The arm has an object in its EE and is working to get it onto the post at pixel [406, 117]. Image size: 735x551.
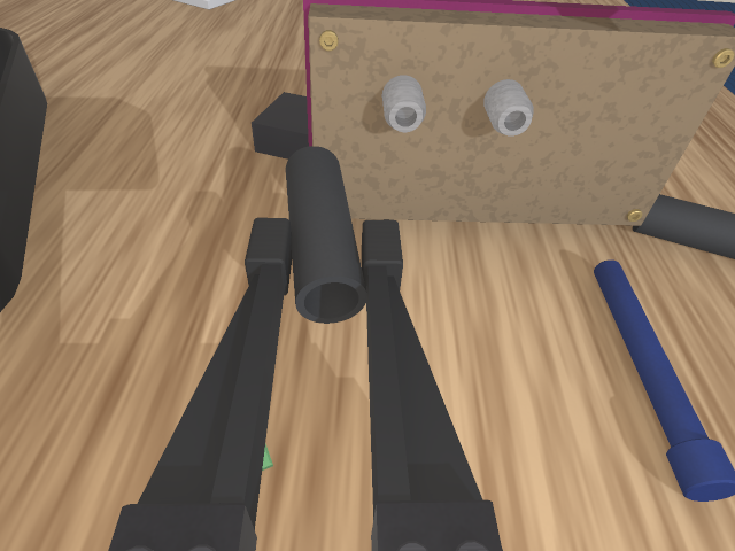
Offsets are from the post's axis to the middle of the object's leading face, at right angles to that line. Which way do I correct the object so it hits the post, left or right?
right
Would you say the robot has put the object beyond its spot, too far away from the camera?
Yes
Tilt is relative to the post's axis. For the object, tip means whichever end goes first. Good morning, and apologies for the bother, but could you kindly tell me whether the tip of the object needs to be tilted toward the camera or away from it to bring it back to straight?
Away
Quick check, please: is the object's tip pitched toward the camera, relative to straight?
Yes
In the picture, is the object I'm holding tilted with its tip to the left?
Yes
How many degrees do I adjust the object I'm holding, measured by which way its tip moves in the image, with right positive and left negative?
7.5°
